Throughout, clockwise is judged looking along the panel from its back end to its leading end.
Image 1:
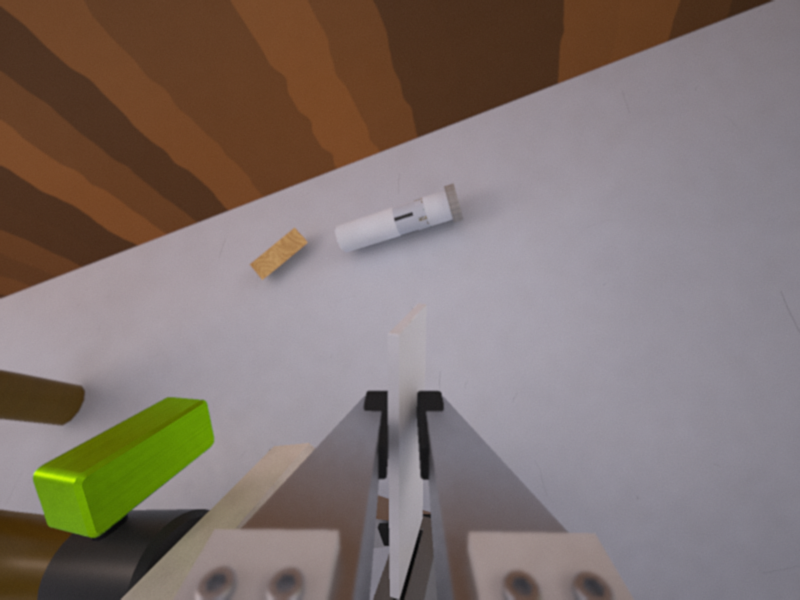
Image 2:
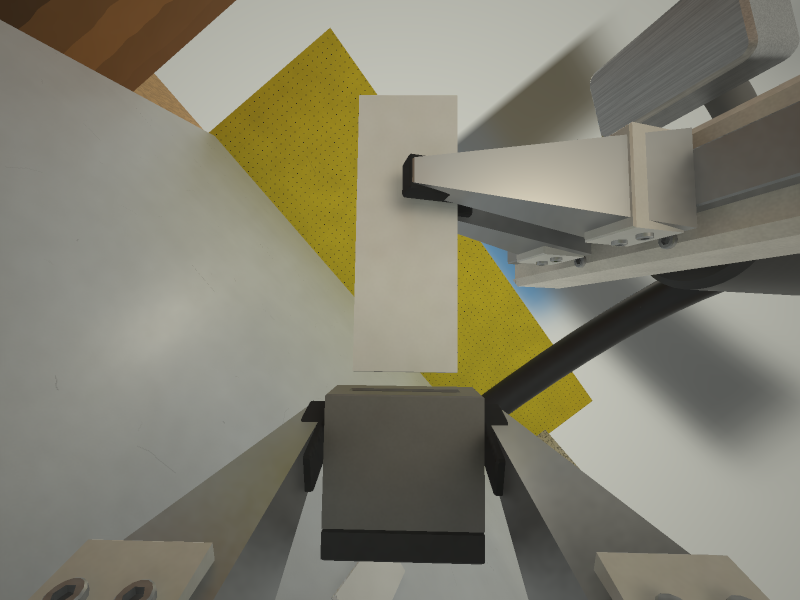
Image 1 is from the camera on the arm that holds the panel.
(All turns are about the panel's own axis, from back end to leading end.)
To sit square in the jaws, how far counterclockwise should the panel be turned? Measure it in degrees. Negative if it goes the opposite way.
16.2
